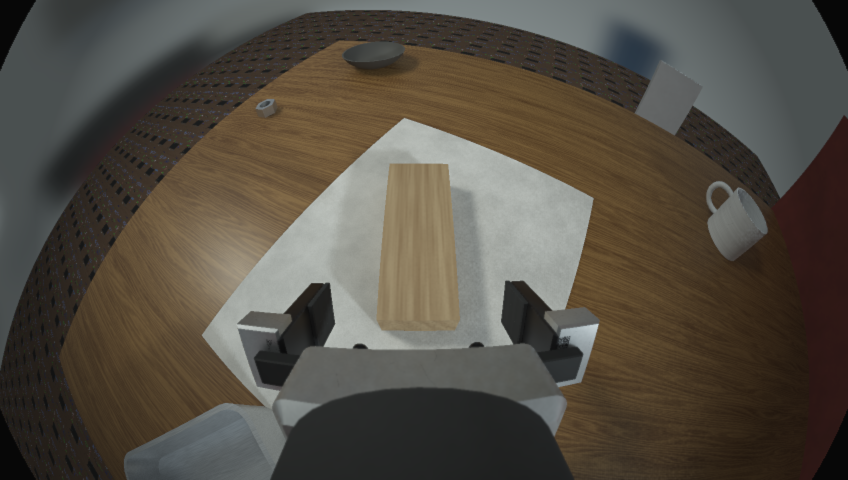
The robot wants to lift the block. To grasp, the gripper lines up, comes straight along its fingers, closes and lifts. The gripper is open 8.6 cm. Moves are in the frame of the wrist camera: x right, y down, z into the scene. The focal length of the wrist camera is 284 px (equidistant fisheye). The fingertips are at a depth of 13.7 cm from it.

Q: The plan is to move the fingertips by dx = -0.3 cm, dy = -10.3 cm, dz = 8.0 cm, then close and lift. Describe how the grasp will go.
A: The fingers miss it, and close on air.

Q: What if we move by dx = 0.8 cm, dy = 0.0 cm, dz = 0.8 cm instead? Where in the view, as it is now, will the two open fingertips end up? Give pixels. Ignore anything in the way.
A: (352, 301) and (513, 298)

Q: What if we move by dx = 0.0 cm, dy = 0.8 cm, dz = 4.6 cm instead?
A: (354, 300) and (483, 299)

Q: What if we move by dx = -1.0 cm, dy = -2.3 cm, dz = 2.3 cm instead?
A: (328, 255) and (476, 254)

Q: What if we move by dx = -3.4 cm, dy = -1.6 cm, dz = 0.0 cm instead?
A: (273, 270) and (435, 271)
